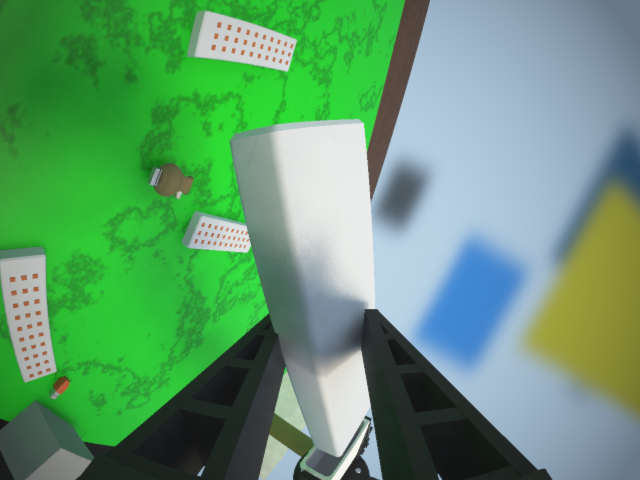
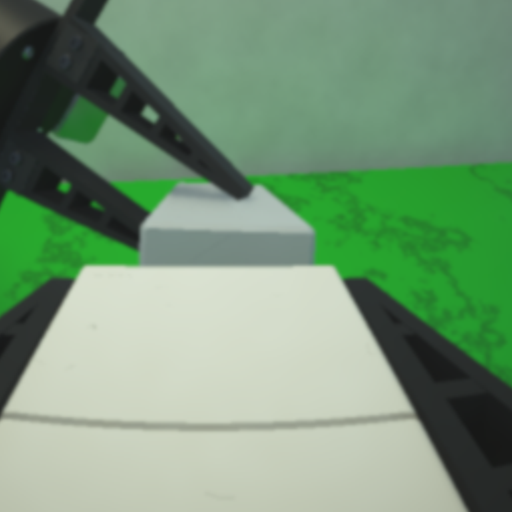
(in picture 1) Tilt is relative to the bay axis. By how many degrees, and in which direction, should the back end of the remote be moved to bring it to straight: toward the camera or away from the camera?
3.6°, toward the camera

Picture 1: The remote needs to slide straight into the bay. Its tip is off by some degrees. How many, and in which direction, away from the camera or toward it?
3.6 degrees, toward the camera.

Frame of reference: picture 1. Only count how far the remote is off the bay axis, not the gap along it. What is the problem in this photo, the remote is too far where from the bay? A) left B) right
B

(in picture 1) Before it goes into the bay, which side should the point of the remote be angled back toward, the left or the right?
It should be angled back toward the left.

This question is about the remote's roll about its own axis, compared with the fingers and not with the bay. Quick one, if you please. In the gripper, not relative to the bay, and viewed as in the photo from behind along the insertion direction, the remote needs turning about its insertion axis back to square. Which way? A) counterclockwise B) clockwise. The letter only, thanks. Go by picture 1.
A

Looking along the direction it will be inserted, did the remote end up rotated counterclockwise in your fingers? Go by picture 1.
No

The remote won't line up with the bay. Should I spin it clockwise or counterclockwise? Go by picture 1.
Spin it 2.0° clockwise.

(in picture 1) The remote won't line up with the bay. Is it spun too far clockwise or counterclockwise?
It's spun 2.0° too far counterclockwise.

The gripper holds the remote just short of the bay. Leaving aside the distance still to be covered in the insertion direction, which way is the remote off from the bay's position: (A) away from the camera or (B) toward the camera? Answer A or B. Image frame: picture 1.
A

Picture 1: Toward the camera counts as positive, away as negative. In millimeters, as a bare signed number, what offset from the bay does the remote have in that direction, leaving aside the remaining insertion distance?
-3.5
